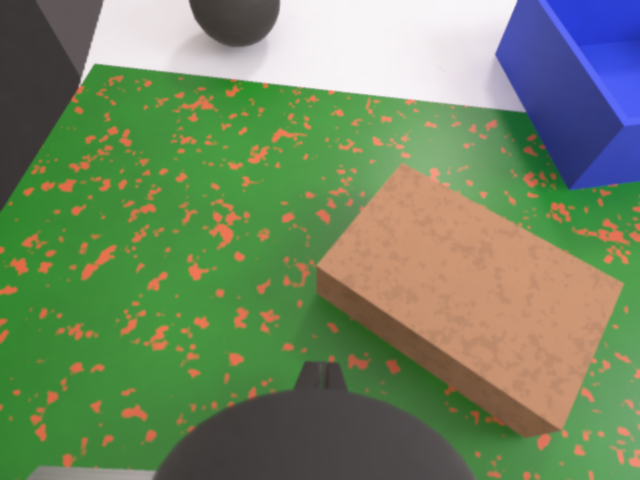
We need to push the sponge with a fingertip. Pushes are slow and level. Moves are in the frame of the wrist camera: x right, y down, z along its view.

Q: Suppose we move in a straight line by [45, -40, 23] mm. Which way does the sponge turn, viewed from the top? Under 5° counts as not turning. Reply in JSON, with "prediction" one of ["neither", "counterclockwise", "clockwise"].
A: {"prediction": "clockwise"}

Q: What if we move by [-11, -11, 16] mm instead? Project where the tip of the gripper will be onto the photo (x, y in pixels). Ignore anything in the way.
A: [295, 332]

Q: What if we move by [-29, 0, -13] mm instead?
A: [239, 380]

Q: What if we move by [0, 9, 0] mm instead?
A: [321, 392]

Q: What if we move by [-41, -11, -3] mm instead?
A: [214, 344]

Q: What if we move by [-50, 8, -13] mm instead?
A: [180, 403]
